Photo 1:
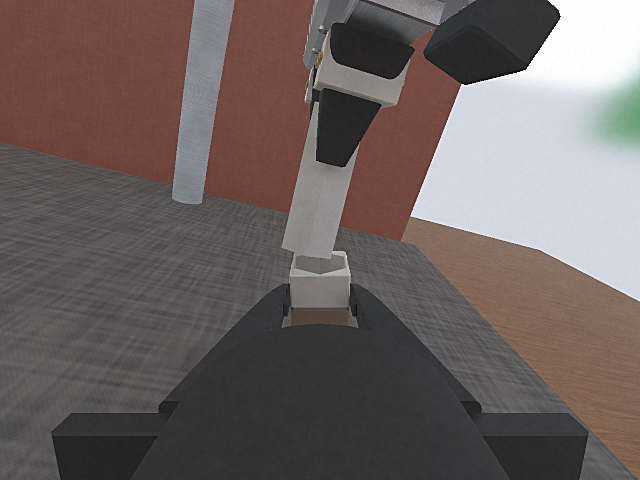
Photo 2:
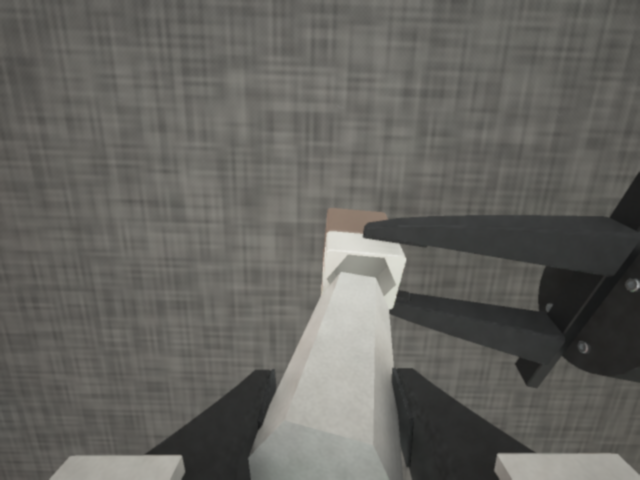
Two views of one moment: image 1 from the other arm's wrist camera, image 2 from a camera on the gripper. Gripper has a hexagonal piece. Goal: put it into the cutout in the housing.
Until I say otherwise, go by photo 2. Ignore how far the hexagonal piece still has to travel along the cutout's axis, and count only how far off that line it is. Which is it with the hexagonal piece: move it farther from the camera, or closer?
Move it closer to the camera, 6 mm.

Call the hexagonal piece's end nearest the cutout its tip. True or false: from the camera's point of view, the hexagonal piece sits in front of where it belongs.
False

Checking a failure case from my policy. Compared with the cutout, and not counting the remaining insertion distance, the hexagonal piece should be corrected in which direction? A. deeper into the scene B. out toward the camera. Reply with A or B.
B

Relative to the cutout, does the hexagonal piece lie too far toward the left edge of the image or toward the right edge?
It lies too far toward the left edge.

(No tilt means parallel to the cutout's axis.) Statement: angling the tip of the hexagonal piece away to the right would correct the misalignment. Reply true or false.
false

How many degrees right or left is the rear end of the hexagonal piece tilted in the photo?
7° left.

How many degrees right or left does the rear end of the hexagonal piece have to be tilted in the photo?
7° right.

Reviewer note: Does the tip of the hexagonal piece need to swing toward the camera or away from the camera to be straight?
The tip needs to swing 16° toward the camera.

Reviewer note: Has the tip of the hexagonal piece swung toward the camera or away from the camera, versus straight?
The tip has swung 16° away from the camera.
